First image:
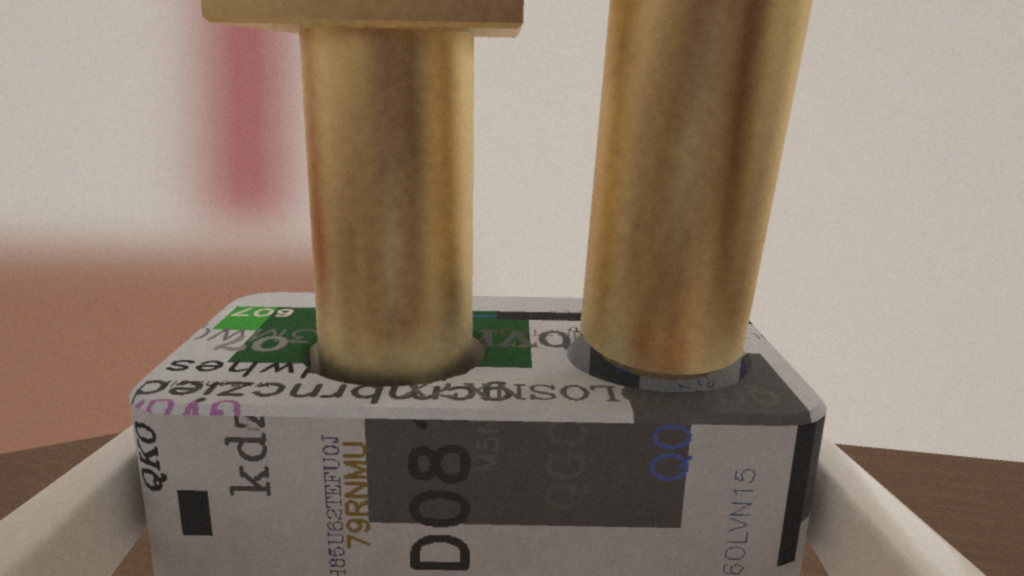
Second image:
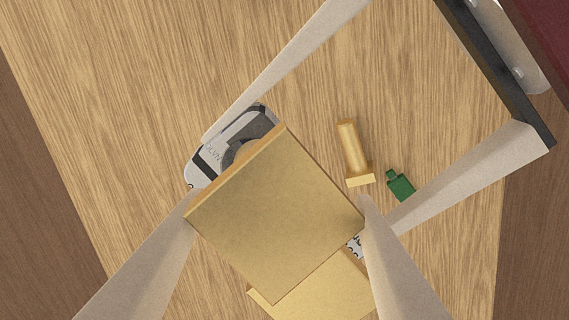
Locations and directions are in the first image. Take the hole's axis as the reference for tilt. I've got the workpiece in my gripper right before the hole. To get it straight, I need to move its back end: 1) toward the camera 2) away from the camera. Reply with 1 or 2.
2
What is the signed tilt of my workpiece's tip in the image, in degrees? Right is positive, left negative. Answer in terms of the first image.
-3°
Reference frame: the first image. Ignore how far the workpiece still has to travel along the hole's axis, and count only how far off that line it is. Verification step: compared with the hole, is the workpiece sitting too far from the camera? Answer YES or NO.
NO
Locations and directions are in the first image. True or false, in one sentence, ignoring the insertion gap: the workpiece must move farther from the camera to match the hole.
True, it must move farther from the camera.
